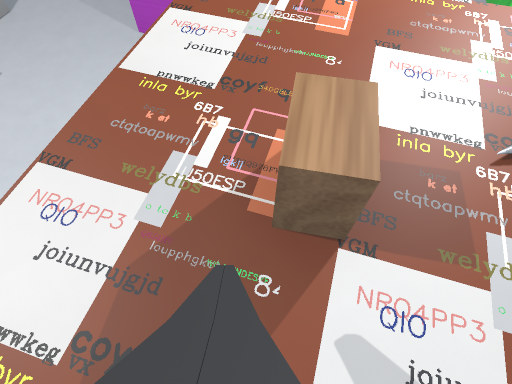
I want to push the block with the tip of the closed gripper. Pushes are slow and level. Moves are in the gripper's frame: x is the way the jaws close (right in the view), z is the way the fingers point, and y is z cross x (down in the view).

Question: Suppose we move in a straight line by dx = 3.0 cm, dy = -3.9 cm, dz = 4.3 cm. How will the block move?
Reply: It slides, and turns clockwise by about 10° (seen from above).

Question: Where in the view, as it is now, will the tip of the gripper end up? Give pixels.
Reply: (295, 150)

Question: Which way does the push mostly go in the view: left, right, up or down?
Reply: up

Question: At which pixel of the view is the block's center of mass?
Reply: (321, 159)

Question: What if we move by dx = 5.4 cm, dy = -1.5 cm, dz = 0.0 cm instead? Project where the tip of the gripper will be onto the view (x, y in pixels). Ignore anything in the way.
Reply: (374, 234)
